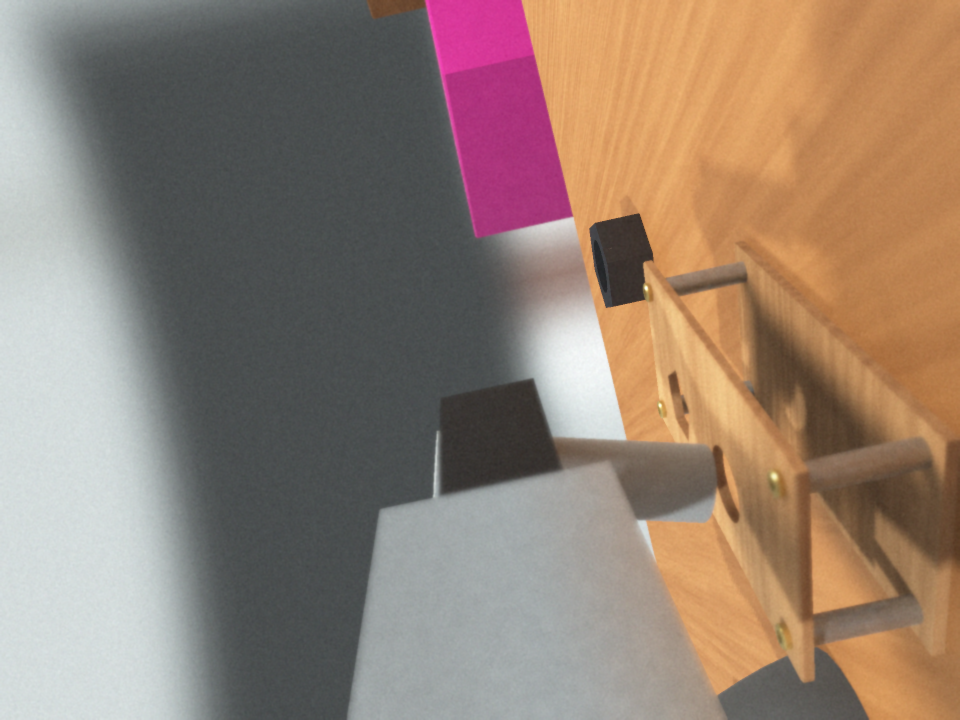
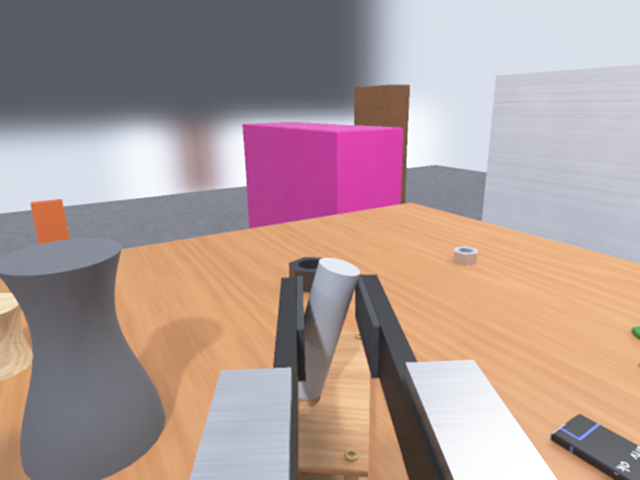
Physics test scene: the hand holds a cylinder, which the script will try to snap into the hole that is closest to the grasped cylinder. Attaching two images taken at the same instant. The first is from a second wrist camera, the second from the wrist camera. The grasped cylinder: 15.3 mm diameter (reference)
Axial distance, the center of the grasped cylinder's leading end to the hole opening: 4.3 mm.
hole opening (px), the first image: (725, 483)
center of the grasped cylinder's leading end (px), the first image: (703, 483)
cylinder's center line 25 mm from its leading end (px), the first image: (577, 477)
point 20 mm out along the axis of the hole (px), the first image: (625, 505)
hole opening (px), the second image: (301, 395)
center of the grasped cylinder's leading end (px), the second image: (303, 386)
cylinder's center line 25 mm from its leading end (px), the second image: (320, 331)
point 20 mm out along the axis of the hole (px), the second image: (299, 351)
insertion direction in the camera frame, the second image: [0.02, 0.95, 0.30]
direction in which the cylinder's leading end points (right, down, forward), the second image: [-0.26, 0.92, 0.28]
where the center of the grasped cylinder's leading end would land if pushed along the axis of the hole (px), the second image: (303, 395)
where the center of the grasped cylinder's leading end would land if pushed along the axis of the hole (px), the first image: (724, 478)
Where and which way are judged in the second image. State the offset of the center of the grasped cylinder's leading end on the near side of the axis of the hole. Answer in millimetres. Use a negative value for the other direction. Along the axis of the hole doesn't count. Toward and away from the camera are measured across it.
0
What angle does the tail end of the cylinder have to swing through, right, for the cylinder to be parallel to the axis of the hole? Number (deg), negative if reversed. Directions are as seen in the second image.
-16
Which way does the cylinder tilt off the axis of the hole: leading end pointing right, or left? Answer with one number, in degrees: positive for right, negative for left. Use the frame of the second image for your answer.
-16
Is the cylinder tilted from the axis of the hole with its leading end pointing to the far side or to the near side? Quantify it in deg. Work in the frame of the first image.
8° to the far side
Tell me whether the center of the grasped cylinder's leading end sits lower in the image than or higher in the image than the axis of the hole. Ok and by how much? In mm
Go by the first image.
1 mm higher
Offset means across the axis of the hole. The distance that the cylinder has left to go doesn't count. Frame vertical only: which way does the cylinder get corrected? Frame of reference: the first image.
Toward the bottom
